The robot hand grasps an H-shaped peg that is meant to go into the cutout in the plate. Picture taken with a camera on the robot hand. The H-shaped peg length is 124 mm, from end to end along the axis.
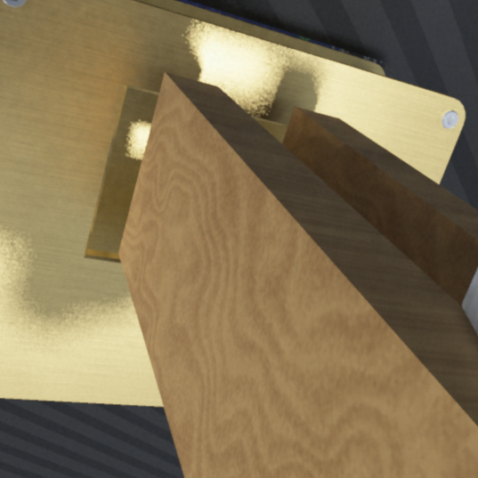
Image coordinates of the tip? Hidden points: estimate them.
(230, 184)
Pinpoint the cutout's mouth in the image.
(192, 191)
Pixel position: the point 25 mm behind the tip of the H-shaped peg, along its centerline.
(263, 228)
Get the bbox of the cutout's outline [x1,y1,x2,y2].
[88, 92, 292, 276]
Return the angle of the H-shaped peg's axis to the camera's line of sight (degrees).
26
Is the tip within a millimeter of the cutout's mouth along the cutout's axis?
no
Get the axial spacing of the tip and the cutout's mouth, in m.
0.0133
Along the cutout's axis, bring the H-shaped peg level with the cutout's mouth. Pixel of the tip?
(216, 165)
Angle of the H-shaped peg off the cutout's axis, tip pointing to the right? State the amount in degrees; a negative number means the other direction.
0
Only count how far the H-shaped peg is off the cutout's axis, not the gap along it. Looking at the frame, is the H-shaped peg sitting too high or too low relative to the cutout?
Too high
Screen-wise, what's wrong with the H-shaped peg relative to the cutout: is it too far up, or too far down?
It's too far up on the screen.
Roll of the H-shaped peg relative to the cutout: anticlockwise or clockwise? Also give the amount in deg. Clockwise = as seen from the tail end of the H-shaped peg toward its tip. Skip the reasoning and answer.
0°
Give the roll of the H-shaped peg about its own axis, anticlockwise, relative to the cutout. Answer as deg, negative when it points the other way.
0
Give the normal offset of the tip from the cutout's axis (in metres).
0.0087
